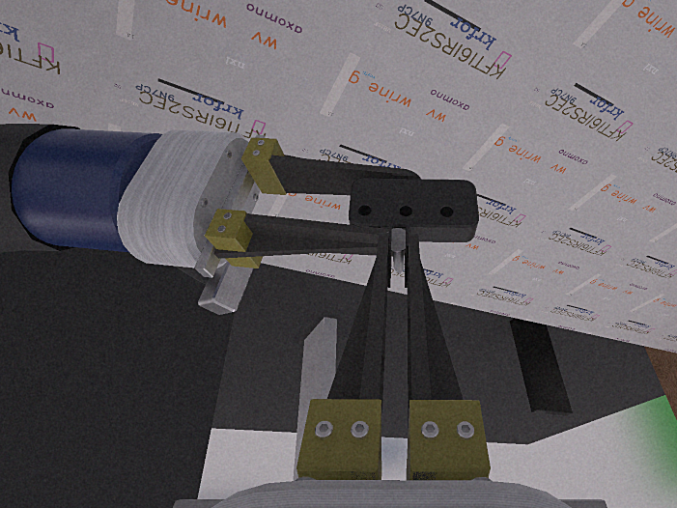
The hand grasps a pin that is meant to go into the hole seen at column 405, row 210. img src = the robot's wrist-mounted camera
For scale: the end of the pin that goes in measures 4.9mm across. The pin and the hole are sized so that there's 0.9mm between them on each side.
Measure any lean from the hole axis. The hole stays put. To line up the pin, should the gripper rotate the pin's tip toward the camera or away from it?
Rotate the tip 2° toward the camera.
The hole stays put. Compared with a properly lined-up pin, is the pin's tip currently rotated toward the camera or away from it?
The tip is rotated 2° away from the camera.
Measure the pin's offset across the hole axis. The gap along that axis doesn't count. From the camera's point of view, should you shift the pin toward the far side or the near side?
The far side
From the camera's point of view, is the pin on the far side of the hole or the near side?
The near side
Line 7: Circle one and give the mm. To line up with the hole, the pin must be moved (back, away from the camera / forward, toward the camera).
Back, away from the camera, 36.8 mm
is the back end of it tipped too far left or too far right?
left
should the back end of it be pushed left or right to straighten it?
right
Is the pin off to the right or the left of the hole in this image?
The left
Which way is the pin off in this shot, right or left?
It's off to the left.
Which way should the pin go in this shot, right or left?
It should go right.
